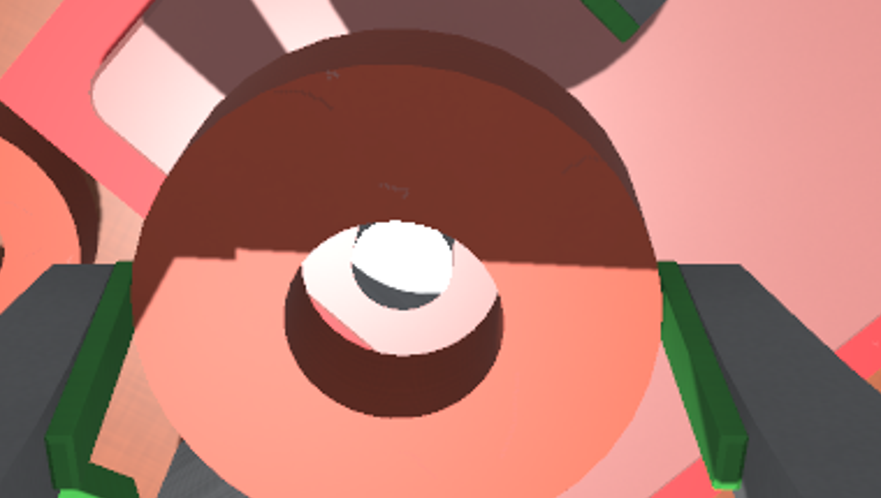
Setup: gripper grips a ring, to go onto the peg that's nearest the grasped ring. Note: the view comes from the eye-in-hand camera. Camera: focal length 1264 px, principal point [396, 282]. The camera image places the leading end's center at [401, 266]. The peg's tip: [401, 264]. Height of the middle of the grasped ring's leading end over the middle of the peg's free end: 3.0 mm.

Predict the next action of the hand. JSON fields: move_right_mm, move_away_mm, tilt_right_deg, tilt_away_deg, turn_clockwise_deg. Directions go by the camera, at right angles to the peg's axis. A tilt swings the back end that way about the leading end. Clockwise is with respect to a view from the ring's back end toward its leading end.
{"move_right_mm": 0.0, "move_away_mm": 1.1, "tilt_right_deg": 0, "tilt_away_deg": 0, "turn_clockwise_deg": 0}
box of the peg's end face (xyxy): [351, 217, 452, 309]
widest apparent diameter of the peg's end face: 101 px
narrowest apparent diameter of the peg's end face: 92 px
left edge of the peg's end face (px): [351, 257]
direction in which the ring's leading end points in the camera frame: [0.06, -0.42, 0.90]
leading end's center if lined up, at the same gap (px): [400, 275]
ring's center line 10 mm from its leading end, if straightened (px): [395, 307]
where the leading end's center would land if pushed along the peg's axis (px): [403, 255]
